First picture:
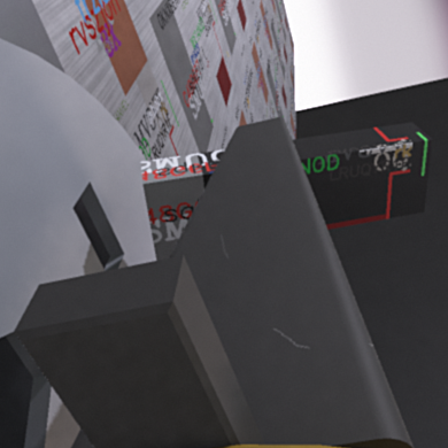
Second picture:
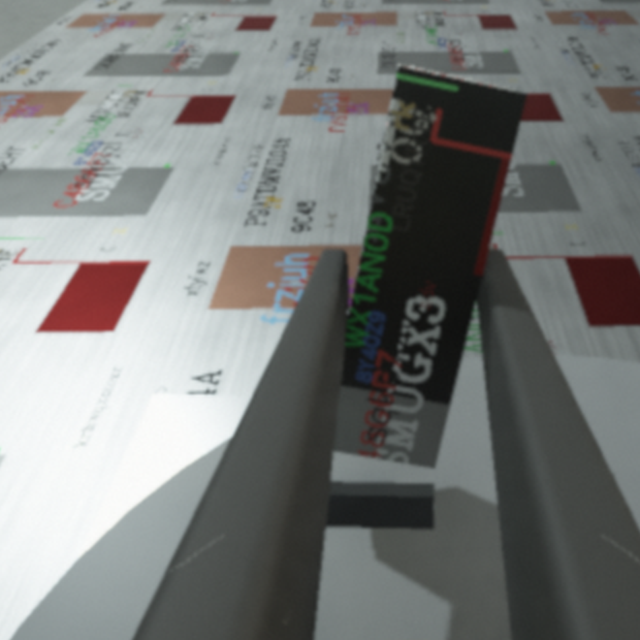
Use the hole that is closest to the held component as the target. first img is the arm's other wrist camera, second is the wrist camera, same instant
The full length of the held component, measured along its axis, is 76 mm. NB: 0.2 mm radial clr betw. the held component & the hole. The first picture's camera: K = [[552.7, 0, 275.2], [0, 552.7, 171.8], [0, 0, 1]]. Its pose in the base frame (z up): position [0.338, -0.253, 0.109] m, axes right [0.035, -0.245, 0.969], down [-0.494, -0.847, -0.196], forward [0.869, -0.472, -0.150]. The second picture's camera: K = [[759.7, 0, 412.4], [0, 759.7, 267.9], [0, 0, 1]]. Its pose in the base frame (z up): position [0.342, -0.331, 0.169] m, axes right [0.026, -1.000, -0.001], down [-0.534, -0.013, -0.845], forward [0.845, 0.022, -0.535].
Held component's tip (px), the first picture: [148, 211]
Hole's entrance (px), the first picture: [100, 232]
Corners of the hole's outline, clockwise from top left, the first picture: [89, 181], [124, 253], [111, 283], [72, 207]
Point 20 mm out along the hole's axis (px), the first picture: [175, 218]
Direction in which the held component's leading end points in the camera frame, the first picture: [-0.97, 0.15, -0.20]
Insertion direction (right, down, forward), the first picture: [-0.97, 0.20, 0.15]
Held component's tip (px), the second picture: [379, 444]
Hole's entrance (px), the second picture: [378, 504]
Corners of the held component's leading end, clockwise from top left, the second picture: [326, 421], [431, 439], [434, 468], [322, 449]
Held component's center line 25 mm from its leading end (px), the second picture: [403, 334]
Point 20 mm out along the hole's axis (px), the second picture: [375, 435]
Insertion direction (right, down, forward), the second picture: [0.00, 0.85, 0.53]
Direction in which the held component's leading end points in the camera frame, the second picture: [-0.21, 0.94, 0.27]
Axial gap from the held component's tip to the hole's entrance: 11.4 mm
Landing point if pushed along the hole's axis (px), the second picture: [380, 482]
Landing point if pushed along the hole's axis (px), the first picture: [107, 219]

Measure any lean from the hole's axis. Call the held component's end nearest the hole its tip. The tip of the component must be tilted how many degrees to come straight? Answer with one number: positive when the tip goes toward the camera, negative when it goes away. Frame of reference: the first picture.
-20°

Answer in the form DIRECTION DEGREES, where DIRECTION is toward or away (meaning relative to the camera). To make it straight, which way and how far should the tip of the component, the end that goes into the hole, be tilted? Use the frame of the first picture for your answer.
away 20

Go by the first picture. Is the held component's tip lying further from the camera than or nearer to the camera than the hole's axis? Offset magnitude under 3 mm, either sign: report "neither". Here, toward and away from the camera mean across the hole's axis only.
Further

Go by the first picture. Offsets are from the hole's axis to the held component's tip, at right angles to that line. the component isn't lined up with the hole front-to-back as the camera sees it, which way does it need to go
forward, toward the camera
